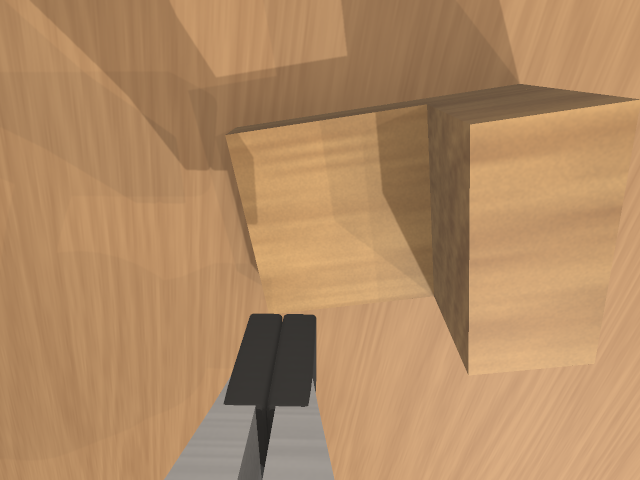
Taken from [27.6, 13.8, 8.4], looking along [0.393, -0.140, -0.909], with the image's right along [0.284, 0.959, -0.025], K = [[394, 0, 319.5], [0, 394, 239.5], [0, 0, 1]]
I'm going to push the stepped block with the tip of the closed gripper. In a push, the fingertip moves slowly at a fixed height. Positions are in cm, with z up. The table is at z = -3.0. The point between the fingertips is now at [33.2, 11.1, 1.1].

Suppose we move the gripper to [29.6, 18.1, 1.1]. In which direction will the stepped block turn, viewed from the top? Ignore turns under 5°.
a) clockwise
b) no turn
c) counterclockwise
a

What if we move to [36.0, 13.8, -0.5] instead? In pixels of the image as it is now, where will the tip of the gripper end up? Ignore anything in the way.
[409, 364]

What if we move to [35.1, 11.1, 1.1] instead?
[308, 404]

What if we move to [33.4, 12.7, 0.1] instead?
[350, 312]

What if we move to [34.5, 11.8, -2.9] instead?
[329, 293]
